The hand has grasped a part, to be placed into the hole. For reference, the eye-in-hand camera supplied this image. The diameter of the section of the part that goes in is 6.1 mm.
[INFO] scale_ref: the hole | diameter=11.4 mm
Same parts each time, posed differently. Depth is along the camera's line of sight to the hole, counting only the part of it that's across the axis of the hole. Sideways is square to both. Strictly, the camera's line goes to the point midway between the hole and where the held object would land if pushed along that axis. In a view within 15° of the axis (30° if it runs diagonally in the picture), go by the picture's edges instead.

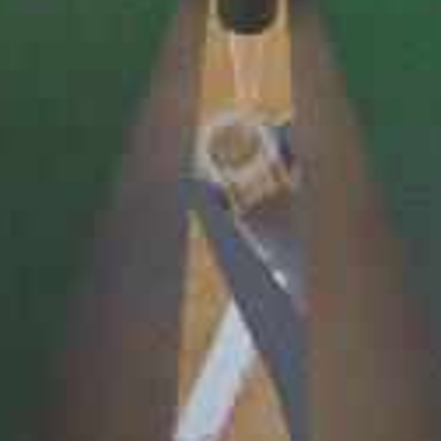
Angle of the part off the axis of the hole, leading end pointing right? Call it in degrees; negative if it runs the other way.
-10
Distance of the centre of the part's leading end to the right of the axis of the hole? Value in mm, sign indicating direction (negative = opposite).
3
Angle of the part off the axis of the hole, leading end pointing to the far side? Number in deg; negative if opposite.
11
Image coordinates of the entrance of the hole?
x=234, y=145

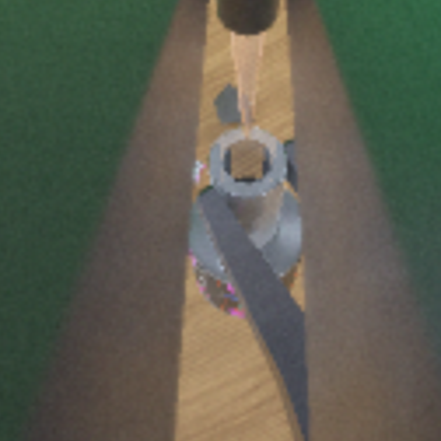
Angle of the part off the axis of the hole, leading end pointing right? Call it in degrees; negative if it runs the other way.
0
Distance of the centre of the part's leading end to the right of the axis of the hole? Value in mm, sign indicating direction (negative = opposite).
0
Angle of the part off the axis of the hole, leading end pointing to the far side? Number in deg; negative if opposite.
0
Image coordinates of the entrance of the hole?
x=247, y=160

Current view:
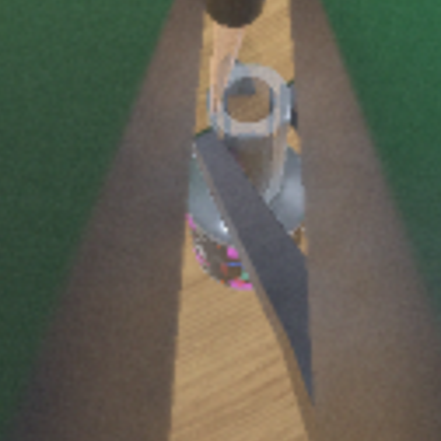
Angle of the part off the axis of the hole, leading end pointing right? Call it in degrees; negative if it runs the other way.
-5
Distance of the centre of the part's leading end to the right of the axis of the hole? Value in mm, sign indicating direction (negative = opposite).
-7
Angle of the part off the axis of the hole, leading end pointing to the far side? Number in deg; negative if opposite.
4
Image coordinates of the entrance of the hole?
x=249, y=99

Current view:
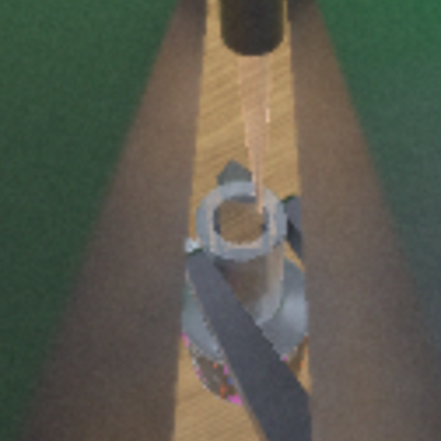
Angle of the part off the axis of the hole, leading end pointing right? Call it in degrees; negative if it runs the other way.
1
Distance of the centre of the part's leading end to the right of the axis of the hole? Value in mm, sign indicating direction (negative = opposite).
4
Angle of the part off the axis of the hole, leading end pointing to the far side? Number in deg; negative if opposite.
-7
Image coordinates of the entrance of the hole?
x=240, y=218

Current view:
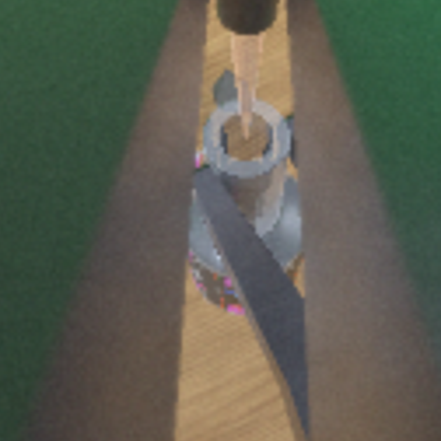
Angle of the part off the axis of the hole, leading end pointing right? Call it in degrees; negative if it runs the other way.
0
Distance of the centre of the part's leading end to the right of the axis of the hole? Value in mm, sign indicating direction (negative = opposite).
0
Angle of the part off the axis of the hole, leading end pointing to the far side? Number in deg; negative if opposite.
0
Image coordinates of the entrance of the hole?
x=246, y=136

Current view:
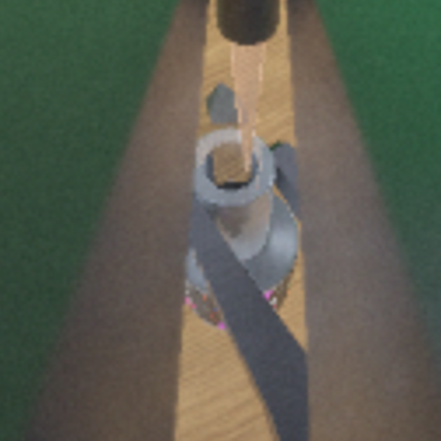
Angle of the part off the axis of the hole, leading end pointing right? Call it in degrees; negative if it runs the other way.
0
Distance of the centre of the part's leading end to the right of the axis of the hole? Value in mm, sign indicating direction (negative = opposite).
3
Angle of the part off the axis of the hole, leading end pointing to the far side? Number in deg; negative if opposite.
-6
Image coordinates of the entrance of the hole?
x=231, y=165

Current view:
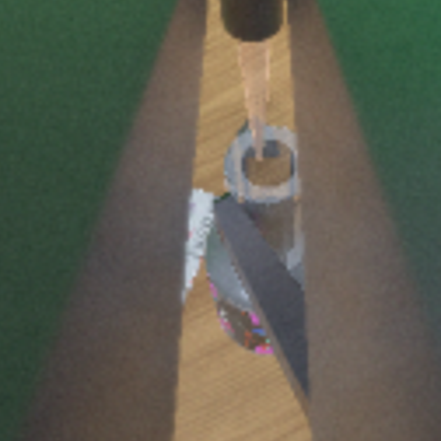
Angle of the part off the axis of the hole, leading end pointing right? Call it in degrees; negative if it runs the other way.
0
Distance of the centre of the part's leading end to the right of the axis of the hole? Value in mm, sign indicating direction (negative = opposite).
-2
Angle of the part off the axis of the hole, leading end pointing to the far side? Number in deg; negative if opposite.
0
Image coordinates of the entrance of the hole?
x=268, y=163

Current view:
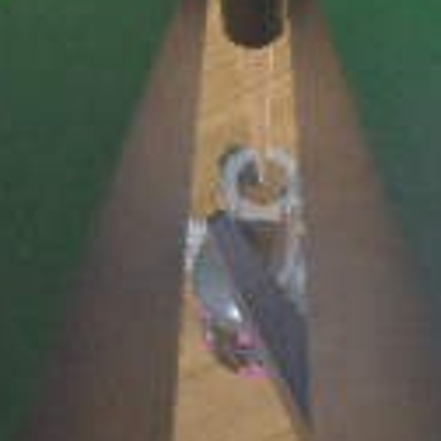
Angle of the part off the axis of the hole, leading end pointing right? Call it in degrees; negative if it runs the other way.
3
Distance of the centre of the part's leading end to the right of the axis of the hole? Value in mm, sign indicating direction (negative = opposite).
0
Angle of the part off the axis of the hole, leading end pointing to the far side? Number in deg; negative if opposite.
-2
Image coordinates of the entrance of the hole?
x=262, y=181
